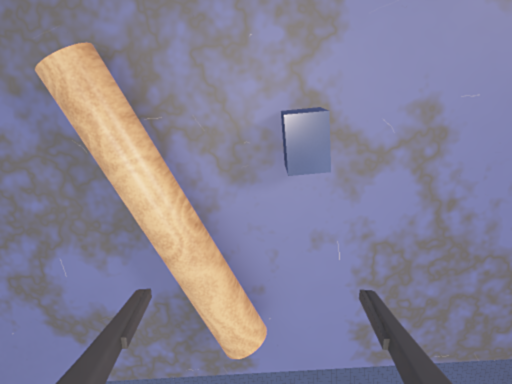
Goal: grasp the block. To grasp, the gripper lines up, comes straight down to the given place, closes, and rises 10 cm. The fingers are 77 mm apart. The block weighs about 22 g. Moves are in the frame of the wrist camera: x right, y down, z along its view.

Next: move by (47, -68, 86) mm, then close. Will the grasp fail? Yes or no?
No

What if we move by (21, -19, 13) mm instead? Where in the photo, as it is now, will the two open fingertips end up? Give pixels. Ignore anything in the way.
(212, 236) and (400, 237)

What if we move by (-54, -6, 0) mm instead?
(7, 276) and (214, 277)

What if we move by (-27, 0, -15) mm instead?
(55, 305) and (289, 306)
